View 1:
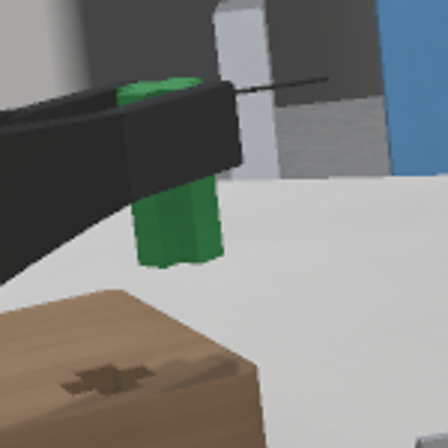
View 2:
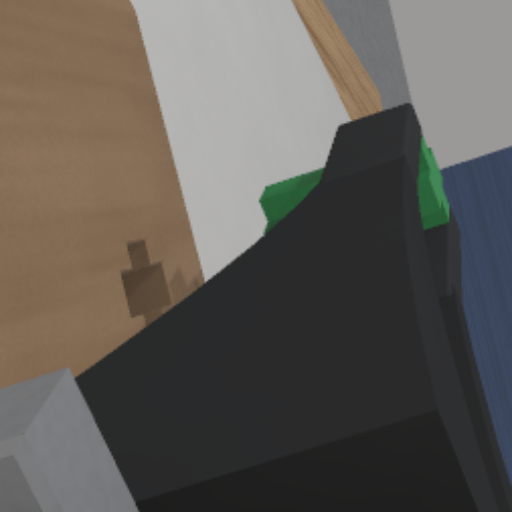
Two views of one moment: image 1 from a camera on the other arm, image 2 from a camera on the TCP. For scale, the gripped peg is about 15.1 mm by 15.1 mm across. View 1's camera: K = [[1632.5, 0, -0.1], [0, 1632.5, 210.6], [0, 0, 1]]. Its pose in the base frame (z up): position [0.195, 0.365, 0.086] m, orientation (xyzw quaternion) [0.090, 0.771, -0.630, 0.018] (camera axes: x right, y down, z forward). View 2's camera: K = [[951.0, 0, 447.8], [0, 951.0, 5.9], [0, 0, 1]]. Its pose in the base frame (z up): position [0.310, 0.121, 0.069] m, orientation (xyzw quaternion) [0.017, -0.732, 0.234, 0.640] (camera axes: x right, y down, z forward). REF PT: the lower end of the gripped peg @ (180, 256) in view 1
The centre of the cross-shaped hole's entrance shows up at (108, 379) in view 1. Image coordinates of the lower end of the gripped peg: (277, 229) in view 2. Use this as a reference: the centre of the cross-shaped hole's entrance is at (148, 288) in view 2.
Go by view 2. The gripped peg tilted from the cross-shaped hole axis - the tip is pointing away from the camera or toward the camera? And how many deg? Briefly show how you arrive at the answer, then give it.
If it were straight, the gripped peg would be seen about 72° from end-on
It's seen about 72° from end-on
Its back end leans 72 - 72 = 0°
So: 0 deg
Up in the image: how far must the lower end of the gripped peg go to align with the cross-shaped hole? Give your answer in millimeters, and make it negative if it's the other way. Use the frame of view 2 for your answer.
-2.9
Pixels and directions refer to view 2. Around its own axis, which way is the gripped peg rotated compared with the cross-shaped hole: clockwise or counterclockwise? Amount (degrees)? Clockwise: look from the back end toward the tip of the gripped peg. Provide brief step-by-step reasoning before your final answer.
Across its tip, its midline runs from (262, 193) to (292, 264)
Matched to the cross-shaped hole, that would run from (266, 189) to (288, 269)
So it's rolled about 23° counterclockwise
So: 23 deg counterclockwise
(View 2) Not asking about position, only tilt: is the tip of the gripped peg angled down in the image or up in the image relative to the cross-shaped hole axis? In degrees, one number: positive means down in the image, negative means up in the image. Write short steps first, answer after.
Tip at (277, 229)
30 mm back along its center line: (430, 179)
If it were straight, that would be at (430, 179)
The difference has a component of 0.1 px down in the image
At about 5.55 px/mm, that's 0.1 / 5.55 = 0.0 mm
Its back end leans asin(0.0 / 30) = 0° that way
So: 0
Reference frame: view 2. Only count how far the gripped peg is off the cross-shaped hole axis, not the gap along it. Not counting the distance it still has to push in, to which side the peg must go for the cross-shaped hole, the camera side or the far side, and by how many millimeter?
To the camera side, 17.7 mm.
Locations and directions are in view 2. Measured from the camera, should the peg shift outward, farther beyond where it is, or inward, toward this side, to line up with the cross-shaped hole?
Inward
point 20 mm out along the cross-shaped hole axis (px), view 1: (94, 270)
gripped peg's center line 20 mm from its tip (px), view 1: (167, 147)
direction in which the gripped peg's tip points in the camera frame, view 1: [0.14, 0.97, 0.21]
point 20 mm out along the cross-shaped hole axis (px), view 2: (259, 252)
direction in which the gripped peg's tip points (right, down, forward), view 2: [-0.94, 0.32, 0.07]
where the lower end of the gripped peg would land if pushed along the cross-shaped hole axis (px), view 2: (186, 259)
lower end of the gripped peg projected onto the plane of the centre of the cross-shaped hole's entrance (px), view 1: (192, 353)
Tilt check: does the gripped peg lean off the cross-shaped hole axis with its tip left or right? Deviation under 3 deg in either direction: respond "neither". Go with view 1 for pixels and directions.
neither
